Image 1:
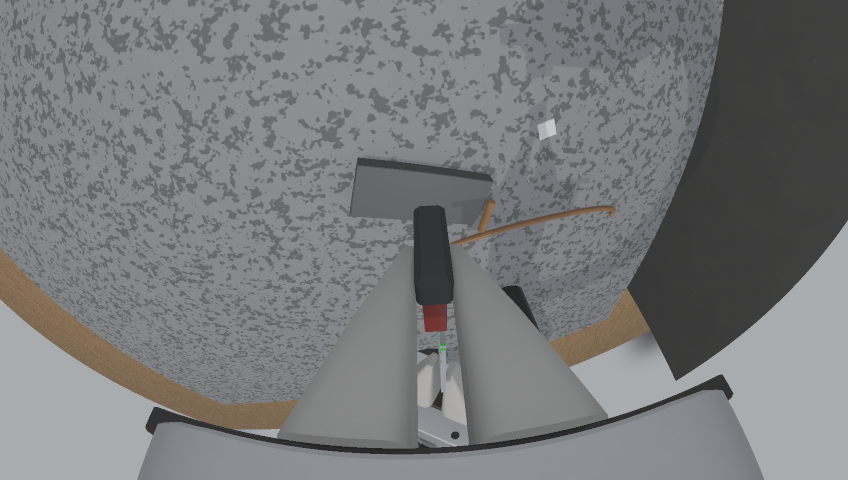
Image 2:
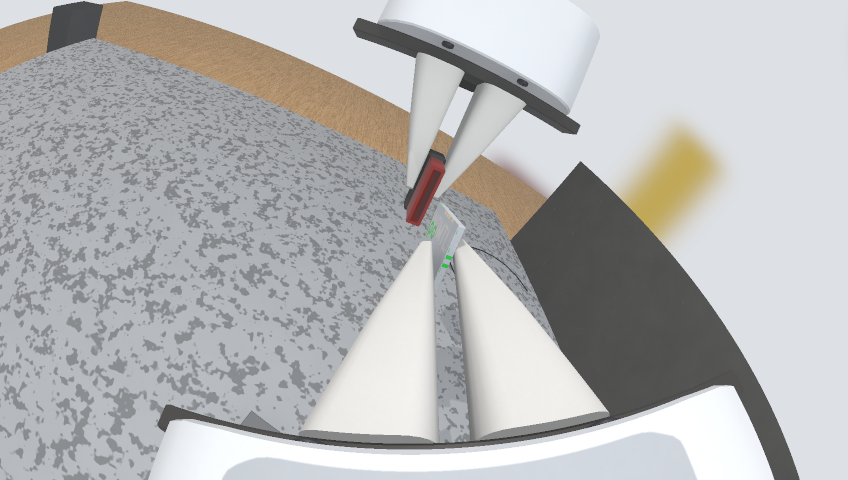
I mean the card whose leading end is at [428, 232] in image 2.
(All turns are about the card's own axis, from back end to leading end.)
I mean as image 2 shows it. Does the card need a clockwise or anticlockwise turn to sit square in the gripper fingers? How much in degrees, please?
26.7° anticlockwise

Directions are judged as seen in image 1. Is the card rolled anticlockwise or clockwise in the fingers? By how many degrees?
26.7° anticlockwise
